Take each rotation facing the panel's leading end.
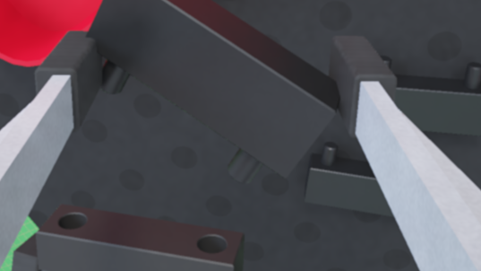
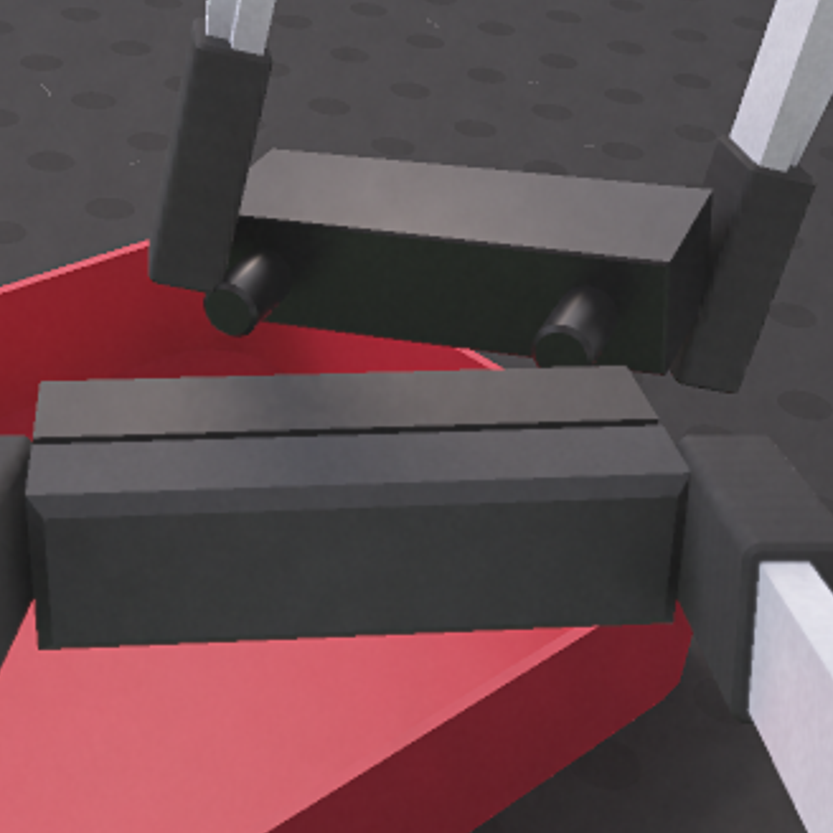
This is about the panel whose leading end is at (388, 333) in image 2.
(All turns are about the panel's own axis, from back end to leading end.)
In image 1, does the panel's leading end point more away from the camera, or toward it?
away

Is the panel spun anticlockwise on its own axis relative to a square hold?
yes
